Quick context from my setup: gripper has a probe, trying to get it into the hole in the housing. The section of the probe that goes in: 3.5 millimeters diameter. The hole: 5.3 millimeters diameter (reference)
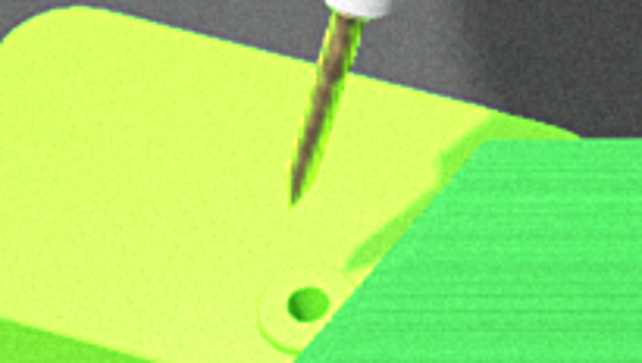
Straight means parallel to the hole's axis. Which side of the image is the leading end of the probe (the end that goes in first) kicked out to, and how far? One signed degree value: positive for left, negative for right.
19.4°
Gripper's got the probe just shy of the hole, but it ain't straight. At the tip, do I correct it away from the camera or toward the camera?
Away
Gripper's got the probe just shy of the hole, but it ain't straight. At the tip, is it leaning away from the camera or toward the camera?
Toward
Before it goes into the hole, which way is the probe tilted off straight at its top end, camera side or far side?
Far side
